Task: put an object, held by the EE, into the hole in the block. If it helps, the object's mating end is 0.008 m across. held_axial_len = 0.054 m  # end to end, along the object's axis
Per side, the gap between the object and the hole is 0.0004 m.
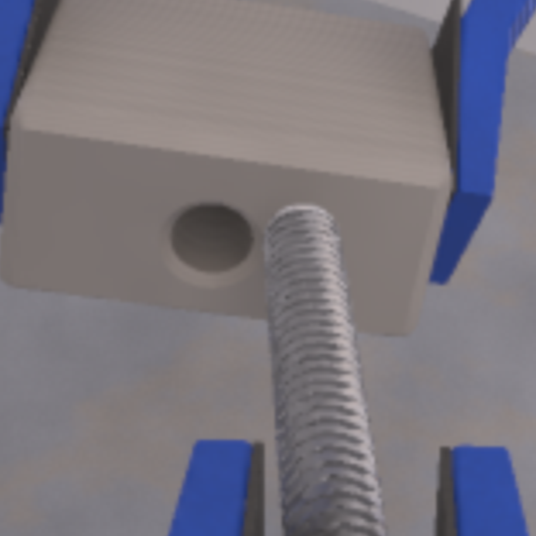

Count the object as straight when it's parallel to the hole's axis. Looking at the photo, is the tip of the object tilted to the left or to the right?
To the left.

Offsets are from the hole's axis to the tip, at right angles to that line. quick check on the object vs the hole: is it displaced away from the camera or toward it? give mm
toward the camera, 5 mm

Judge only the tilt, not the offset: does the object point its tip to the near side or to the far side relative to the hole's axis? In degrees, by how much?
1° to the far side
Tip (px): (301, 234)
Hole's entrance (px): (211, 244)
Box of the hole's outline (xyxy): [169, 209, 253, 279]
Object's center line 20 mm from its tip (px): (315, 359)
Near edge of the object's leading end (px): (304, 202)
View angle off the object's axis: 33°
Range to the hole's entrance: 14.7 cm
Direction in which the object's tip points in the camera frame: [-0.10, -0.43, 0.90]
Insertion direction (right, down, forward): [-0.03, -0.44, 0.90]
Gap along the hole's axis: 4 mm
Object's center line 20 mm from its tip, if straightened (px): (299, 362)
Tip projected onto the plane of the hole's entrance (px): (301, 211)
